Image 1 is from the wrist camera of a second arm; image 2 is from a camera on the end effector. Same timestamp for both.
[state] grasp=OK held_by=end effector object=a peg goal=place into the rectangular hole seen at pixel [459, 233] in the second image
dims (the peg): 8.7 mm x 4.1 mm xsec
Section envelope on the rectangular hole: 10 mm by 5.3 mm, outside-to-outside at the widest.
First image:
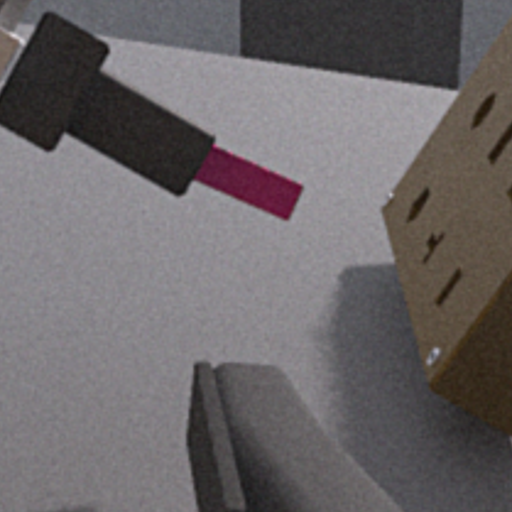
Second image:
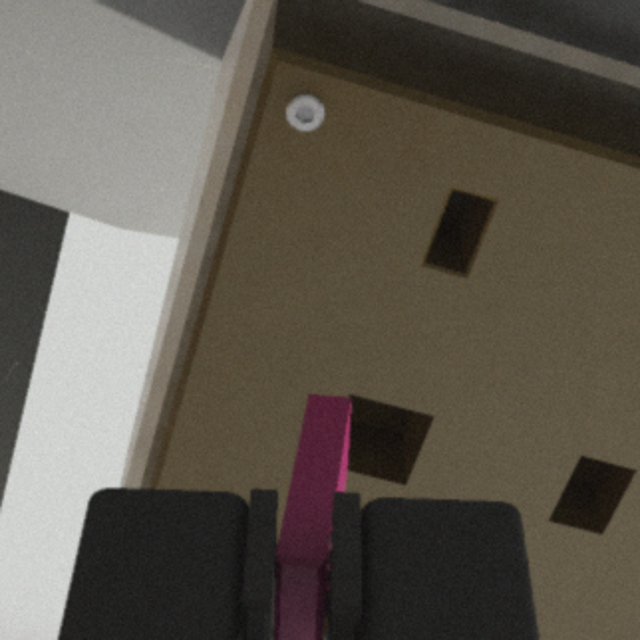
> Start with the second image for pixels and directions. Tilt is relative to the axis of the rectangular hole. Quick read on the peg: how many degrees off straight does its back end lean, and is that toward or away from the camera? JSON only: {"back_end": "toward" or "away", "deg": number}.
{"back_end": "toward", "deg": 6.2}
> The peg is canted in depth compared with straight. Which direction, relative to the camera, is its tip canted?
Away from the camera
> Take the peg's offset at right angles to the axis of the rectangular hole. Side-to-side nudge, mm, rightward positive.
15 mm
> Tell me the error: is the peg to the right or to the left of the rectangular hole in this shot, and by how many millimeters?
To the left, 15 millimeters
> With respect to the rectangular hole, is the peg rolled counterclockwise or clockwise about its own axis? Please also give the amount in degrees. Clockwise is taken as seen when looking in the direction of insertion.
counterclockwise, 14.7°
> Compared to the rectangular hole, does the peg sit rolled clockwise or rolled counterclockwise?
counterclockwise
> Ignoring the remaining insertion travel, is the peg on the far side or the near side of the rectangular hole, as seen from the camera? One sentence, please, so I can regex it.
It is on the near side.
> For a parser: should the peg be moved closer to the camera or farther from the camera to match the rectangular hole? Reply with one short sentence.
It should be moved farther from the camera.
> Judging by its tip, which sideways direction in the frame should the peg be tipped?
Left
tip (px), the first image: (295, 203)
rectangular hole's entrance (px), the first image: (447, 288)
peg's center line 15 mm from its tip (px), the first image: (234, 176)
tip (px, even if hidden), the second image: (328, 433)
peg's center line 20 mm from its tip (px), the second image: (309, 540)
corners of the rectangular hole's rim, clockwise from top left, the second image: (452, 190), (494, 202), (465, 275), (424, 263)
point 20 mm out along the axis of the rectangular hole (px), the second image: (469, 315)
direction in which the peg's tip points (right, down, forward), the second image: [0.09, -0.56, 0.83]
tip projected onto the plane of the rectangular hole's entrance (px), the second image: (331, 225)
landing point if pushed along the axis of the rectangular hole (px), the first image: (465, 301)
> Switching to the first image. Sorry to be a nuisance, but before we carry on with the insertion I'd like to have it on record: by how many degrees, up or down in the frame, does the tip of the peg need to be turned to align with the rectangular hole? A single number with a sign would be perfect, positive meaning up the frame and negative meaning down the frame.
-5.8°
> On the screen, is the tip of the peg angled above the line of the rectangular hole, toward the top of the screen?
Yes
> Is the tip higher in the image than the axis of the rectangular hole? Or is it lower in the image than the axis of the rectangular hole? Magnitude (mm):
0 mm
